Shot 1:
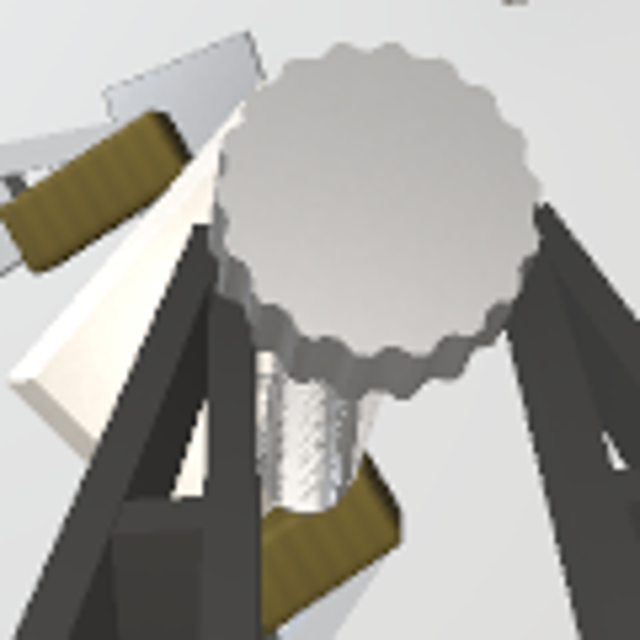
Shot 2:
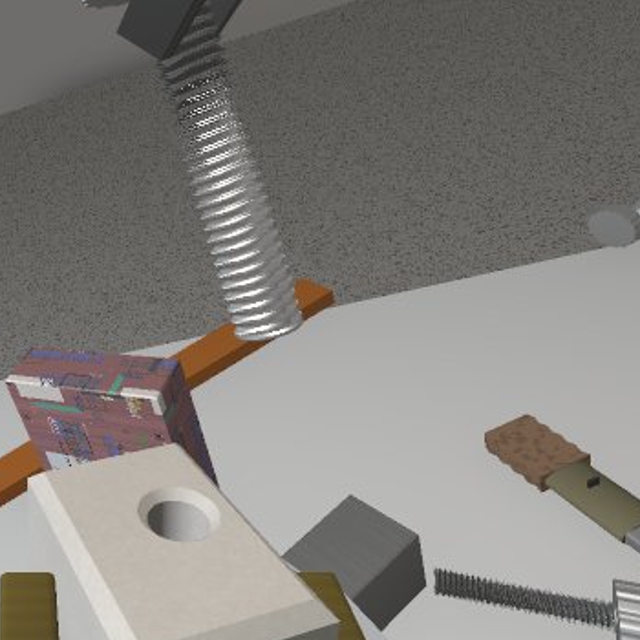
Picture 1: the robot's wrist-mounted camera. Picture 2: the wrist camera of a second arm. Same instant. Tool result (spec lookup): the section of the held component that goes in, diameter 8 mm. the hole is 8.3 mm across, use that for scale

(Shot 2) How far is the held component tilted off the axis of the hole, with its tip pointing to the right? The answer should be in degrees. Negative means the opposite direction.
19
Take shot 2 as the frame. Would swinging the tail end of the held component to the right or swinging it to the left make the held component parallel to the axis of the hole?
Right
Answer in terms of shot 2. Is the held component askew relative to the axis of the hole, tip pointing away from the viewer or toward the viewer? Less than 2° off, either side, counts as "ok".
Toward
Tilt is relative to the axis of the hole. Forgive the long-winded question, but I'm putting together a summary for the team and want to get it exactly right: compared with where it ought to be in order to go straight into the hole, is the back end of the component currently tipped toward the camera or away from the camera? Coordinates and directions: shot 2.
Away
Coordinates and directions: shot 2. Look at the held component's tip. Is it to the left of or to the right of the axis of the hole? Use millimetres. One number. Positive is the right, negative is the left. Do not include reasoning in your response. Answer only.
9.4
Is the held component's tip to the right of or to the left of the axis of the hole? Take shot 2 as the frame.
Right
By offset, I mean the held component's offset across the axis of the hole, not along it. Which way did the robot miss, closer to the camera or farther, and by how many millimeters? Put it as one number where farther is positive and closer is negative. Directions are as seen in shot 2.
-1.3 mm
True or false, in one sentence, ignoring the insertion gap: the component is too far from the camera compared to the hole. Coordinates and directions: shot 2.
False, it is not too far from the camera.
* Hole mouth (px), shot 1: x=277, y=331
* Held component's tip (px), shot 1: x=304, y=461
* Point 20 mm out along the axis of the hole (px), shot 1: x=285, y=331
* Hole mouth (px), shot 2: x=178, y=513
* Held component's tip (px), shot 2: x=269, y=329
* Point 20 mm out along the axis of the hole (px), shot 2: x=184, y=380
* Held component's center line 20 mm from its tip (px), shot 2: x=220, y=163
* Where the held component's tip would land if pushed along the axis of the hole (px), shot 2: x=252, y=532
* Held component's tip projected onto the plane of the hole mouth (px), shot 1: x=290, y=442
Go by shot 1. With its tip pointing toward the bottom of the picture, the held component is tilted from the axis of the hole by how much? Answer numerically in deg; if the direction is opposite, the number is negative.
20
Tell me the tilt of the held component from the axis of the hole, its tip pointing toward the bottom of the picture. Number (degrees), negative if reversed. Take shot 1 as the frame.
20
